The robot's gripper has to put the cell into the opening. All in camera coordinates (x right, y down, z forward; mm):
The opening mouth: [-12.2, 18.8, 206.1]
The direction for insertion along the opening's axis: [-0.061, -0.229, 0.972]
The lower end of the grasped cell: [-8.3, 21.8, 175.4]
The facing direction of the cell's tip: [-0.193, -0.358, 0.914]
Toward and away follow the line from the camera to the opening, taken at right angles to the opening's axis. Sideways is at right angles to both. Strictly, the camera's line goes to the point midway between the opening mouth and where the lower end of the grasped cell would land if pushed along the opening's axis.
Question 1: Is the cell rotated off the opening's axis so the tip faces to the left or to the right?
left

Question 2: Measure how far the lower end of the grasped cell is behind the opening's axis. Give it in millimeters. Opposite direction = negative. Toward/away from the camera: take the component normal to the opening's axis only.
-4

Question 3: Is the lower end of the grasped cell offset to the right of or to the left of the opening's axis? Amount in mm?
right, 2 mm

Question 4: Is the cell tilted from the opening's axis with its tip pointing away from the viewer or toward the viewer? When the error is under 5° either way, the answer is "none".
toward
